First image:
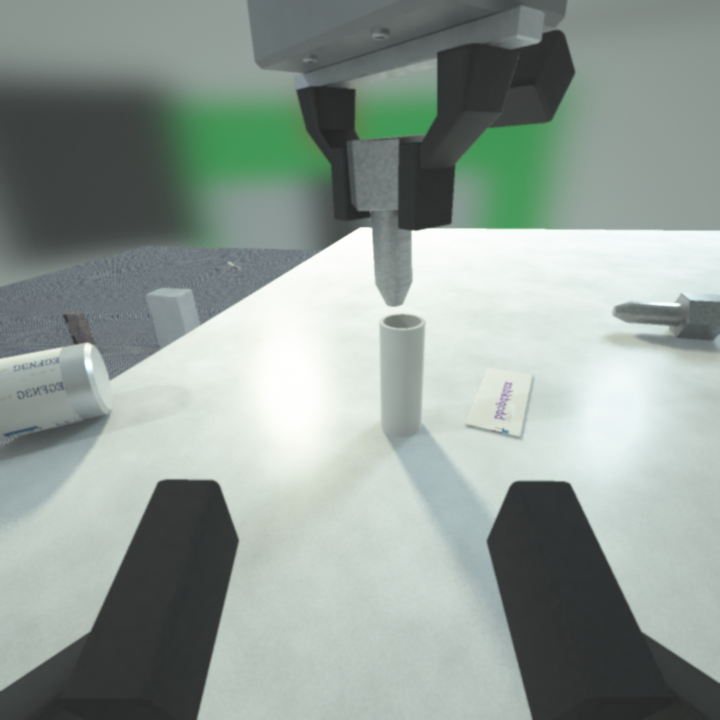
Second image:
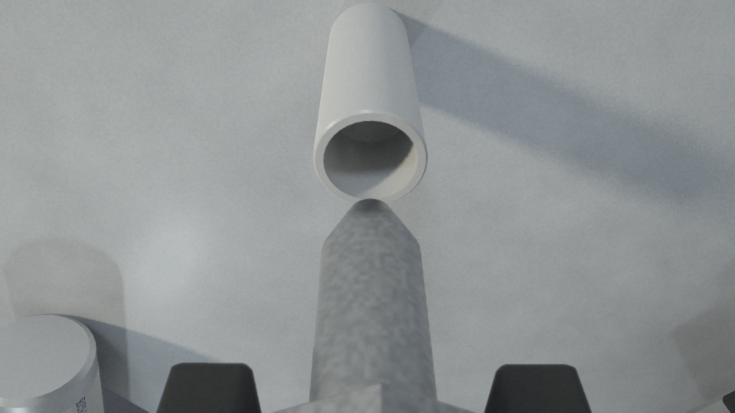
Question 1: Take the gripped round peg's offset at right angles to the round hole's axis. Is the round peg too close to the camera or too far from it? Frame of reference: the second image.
Too far

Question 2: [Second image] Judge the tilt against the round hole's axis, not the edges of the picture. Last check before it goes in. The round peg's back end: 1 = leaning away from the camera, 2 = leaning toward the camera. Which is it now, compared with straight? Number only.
1

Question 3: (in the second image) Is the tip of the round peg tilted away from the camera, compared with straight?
No
